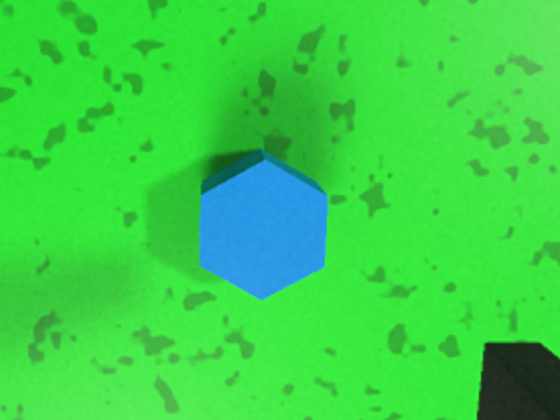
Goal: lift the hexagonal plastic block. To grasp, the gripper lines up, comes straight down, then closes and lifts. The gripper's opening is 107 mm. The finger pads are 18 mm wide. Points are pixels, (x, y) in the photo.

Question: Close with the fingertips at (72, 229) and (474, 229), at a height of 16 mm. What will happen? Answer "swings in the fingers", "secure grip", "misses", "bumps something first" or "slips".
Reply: secure grip
